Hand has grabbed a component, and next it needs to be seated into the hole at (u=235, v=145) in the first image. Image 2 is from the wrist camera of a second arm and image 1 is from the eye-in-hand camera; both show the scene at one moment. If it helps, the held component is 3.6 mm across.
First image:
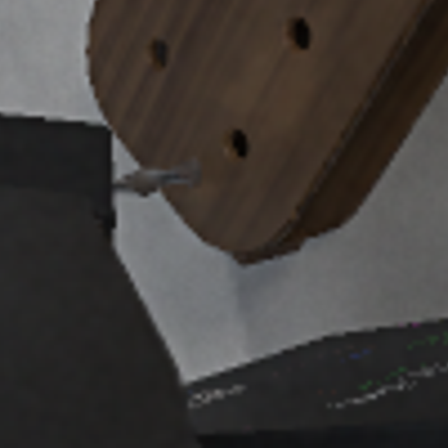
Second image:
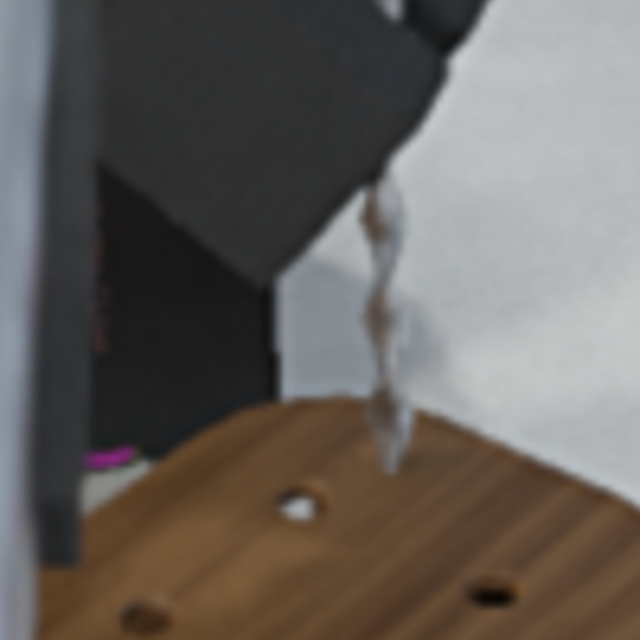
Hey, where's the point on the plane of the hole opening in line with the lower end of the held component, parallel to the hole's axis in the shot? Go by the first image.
[201, 171]
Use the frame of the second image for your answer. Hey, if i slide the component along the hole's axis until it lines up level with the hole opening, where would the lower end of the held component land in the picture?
[390, 467]
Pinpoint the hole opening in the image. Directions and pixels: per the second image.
[305, 498]
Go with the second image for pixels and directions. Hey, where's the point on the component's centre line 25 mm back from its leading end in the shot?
[381, 186]
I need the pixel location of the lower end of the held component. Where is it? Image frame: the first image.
[197, 172]
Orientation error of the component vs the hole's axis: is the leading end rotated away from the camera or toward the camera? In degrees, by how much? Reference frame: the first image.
0°
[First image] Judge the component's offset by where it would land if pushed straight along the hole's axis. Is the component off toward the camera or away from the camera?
away from the camera
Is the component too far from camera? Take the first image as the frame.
Yes
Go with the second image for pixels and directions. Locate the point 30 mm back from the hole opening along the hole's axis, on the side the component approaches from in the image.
[291, 165]
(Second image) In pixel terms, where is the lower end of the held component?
[389, 459]
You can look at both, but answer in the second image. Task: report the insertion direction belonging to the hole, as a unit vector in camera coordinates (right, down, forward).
[0.04, 0.91, 0.42]
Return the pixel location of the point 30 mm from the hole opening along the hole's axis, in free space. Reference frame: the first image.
[46, 179]
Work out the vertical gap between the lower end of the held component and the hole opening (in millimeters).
0.7 mm
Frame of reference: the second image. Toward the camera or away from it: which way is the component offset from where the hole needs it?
Away
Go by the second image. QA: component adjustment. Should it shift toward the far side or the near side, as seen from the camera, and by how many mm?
Near side, 3.8 mm
